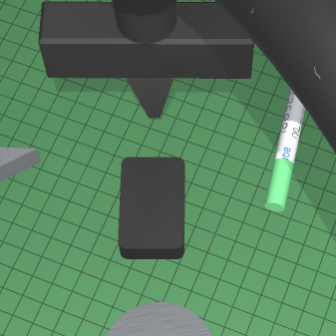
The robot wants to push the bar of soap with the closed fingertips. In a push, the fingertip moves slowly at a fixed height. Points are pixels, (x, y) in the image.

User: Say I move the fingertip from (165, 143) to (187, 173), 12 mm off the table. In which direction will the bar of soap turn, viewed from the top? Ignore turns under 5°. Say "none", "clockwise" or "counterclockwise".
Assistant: clockwise
